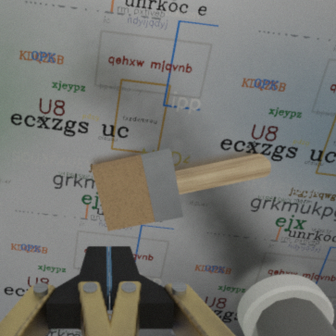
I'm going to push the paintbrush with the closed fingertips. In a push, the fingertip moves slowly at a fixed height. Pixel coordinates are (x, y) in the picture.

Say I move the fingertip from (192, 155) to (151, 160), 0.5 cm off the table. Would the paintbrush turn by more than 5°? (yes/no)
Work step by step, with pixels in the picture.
In the picture, it goes mostly left.
The center of mass is at (163, 185).
The push's line passes above the center of mass.
Pushing left, above the center of mass, turns it counterclockwise.
Answer: yes
